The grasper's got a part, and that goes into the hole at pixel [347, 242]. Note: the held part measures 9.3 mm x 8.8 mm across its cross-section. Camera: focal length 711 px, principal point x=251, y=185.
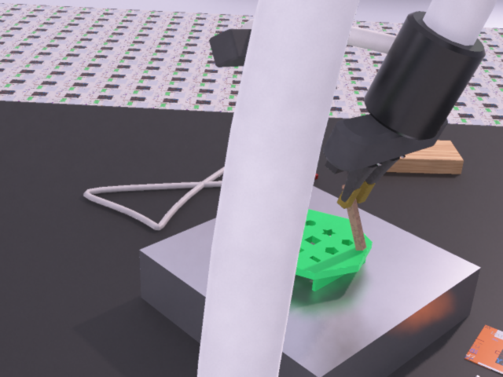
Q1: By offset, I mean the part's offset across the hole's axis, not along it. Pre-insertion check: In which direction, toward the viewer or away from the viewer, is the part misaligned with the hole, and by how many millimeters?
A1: Toward the viewer, 8.6 mm
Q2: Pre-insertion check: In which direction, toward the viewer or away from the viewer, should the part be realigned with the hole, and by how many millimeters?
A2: Away from the viewer, 8.6 mm
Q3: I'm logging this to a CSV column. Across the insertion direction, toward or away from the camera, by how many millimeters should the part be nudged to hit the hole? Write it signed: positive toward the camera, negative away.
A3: -8.6
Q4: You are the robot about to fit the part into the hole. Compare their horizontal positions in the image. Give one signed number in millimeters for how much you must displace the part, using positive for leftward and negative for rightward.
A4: +12.0 mm
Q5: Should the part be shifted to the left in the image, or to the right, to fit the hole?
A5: It should be shifted to the left.
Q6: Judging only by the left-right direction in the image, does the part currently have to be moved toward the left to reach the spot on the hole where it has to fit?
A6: Yes
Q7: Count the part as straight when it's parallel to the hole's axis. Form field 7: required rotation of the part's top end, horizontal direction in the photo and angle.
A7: Right, 17°
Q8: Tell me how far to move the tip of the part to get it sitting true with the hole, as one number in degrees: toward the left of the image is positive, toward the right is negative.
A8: 17°
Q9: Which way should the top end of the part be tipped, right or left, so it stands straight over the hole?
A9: It should be tipped right.
